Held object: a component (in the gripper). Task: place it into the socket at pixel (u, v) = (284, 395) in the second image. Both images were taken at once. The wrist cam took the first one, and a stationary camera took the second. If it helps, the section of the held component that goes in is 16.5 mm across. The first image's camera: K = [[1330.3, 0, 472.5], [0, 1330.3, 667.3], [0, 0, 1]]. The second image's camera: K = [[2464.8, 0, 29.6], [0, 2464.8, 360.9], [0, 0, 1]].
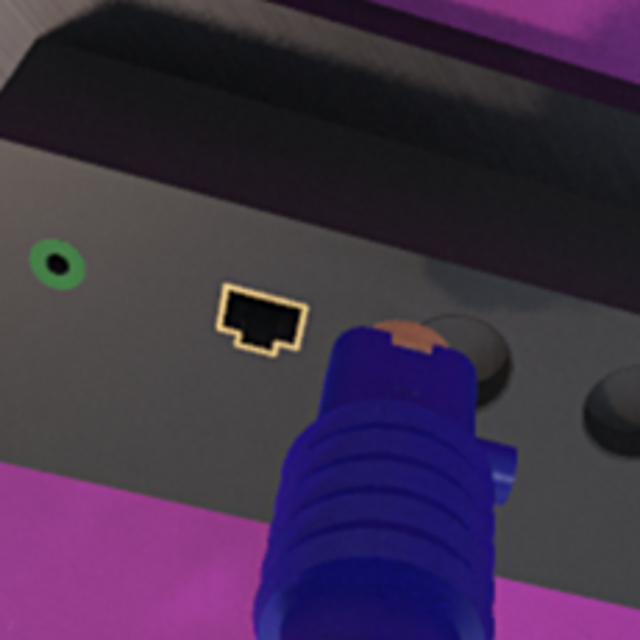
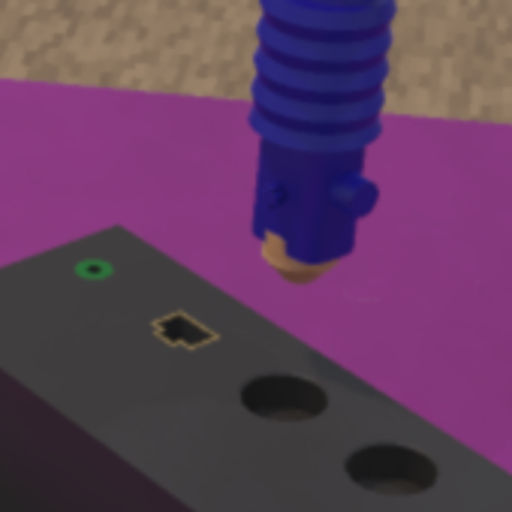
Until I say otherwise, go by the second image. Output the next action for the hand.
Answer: Move the component 1.0 mm to the left and 16.3 mm toward the viewer. Then slide it straight in.
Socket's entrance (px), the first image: [455, 367]
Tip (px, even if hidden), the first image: [402, 354]
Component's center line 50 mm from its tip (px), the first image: [380, 561]
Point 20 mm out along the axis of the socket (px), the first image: [451, 437]
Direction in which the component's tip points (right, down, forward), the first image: [0.01, -0.67, 0.74]
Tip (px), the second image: [298, 276]
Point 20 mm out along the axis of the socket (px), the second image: [290, 314]
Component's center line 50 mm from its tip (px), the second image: [321, 58]
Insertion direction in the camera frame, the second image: [-0.01, 0.84, 0.54]
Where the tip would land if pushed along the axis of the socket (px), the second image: [292, 355]
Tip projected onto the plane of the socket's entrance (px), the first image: [409, 287]
